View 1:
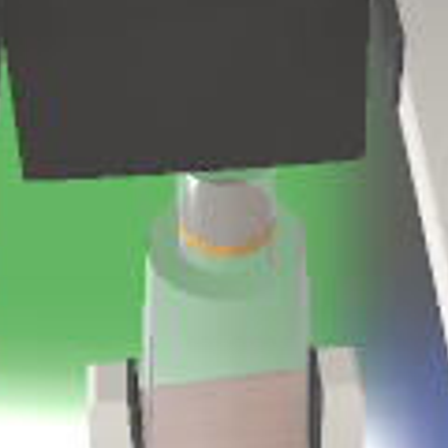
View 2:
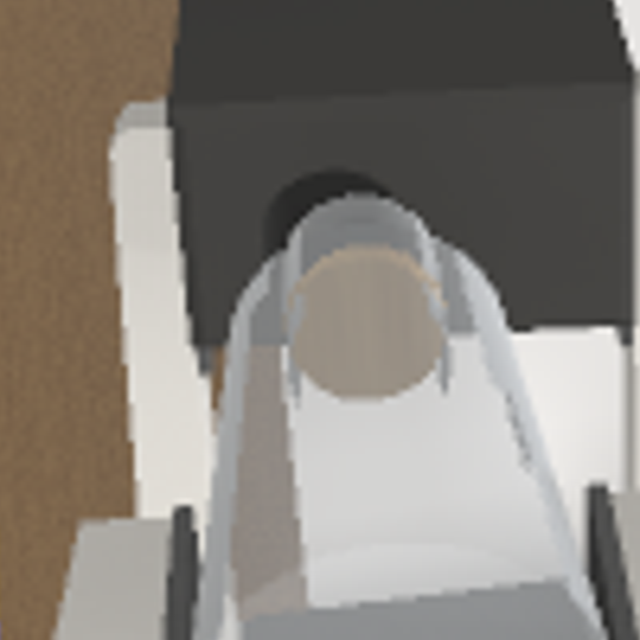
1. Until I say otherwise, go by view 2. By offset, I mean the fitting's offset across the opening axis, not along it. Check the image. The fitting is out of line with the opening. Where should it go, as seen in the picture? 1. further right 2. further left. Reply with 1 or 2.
2

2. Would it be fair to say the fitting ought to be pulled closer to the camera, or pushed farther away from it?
pushed

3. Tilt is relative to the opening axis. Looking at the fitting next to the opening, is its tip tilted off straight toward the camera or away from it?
Its tip is tilted off away from the camera.

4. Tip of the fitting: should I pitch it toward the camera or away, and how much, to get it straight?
Toward, 3°

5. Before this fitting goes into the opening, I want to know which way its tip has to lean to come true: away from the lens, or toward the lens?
Toward the lens
